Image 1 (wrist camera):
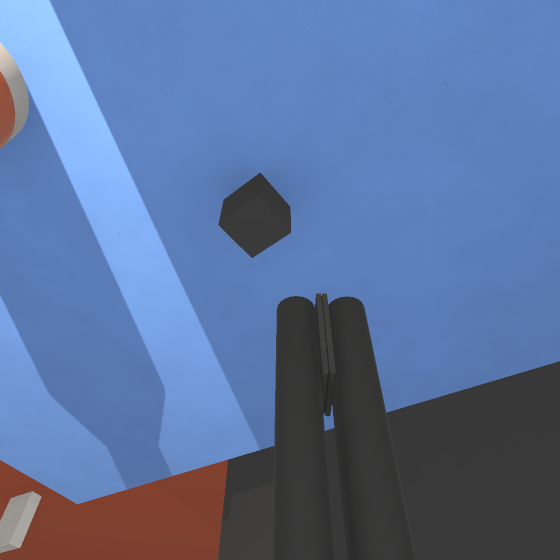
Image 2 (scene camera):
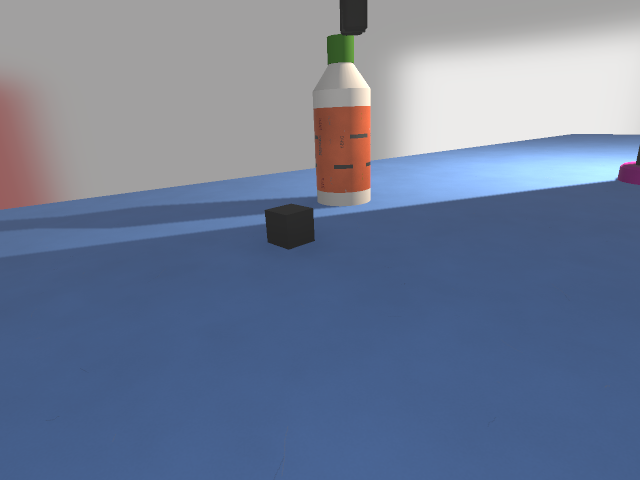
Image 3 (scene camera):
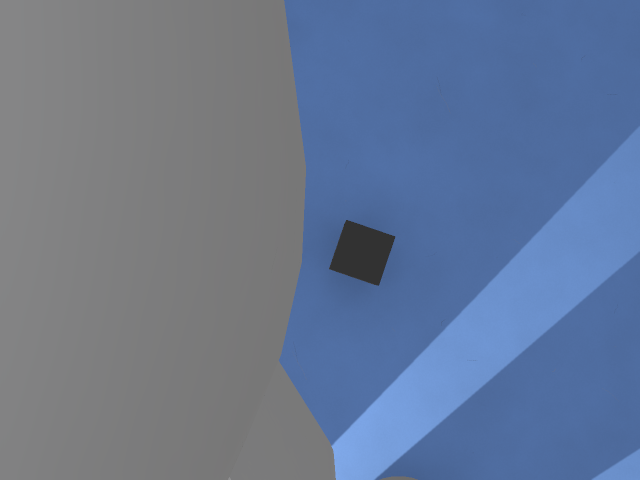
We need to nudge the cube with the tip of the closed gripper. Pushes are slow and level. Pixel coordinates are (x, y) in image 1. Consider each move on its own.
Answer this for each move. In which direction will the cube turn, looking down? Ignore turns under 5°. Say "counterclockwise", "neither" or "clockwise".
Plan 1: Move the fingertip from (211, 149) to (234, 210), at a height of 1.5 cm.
counterclockwise
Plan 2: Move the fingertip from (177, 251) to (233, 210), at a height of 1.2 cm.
clockwise
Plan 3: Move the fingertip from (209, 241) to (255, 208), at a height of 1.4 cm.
clockwise
